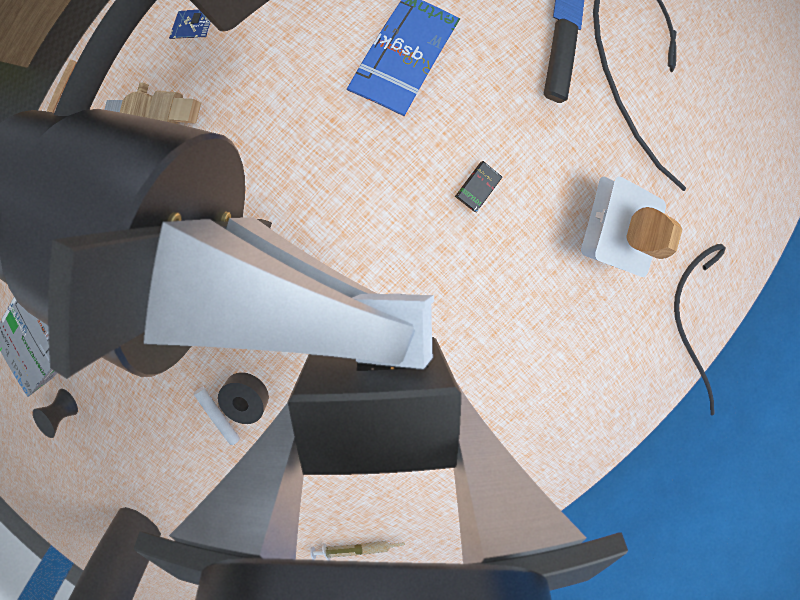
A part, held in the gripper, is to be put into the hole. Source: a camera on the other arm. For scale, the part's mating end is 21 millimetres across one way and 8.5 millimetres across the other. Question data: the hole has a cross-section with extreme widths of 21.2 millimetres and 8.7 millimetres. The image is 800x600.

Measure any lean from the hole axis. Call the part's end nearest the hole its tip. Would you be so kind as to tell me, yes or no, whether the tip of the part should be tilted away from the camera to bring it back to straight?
Yes
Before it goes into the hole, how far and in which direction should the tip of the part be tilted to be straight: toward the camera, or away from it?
2.8° away from the camera
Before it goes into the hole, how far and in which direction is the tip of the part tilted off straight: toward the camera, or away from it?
2.8° toward the camera
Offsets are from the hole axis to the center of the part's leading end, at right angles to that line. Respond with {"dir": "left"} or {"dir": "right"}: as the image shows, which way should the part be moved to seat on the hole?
{"dir": "left"}
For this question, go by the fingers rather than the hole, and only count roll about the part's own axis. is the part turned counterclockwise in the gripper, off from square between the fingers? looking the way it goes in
no
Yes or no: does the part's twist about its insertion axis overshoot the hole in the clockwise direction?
Yes
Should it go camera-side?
No.
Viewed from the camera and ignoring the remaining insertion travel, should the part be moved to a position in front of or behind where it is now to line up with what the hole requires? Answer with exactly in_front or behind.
behind
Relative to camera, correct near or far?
Far
